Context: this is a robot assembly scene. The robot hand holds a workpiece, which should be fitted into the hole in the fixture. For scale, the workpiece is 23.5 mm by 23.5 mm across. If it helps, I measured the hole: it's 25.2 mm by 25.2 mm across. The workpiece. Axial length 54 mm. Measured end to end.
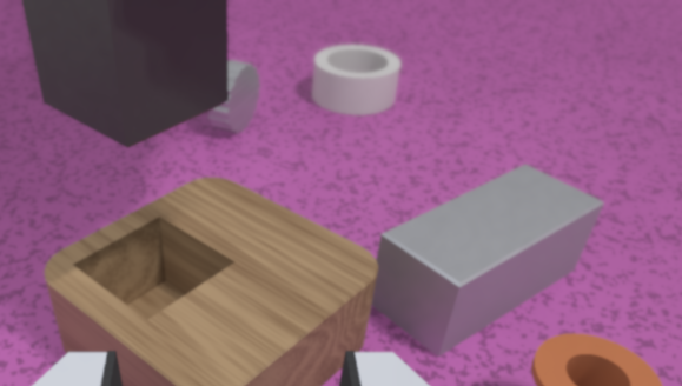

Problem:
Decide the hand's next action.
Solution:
It's lined up and straight, so slide it straight in.
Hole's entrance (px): x=153, y=263
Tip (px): x=136, y=107
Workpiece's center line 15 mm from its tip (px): x=127, y=22
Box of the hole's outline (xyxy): [72, 216, 235, 320]
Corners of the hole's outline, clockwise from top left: x=72, y=264, x=159, y=216, x=235, y=262, x=147, y=320
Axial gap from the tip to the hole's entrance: 36.3 mm
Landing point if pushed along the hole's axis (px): x=153, y=263
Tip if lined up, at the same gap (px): x=136, y=107
